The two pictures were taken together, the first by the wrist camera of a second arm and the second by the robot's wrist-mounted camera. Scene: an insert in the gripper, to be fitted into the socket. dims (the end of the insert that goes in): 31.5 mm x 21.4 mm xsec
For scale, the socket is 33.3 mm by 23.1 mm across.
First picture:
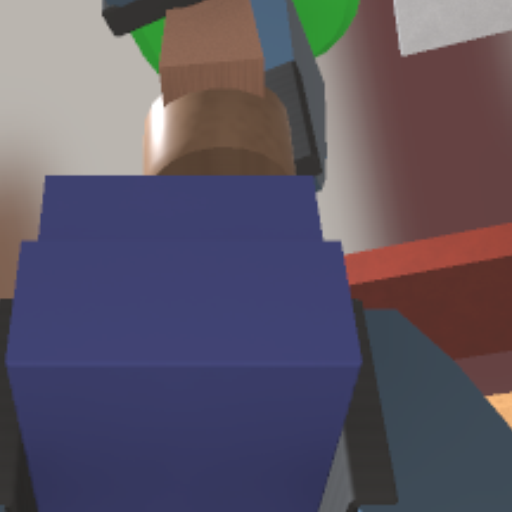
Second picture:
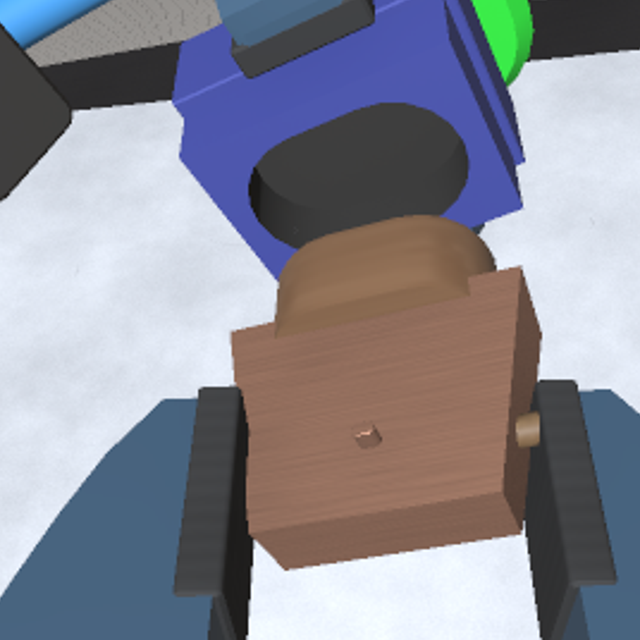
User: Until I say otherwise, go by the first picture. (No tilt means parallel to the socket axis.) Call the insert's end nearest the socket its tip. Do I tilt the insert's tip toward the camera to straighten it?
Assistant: Yes.
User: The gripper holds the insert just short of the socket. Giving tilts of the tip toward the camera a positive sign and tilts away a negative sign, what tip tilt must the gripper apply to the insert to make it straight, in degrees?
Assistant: +3°
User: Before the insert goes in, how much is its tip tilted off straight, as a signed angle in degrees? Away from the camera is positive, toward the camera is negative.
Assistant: +3°
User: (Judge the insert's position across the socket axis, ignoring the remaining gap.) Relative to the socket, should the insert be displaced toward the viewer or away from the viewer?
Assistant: Toward the viewer
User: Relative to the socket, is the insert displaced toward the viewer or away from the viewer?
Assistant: Away from the viewer
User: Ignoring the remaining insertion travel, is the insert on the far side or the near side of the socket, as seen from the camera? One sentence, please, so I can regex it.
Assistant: It is on the far side.
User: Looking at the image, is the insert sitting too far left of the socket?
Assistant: No
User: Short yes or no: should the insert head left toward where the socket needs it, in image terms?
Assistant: Yes
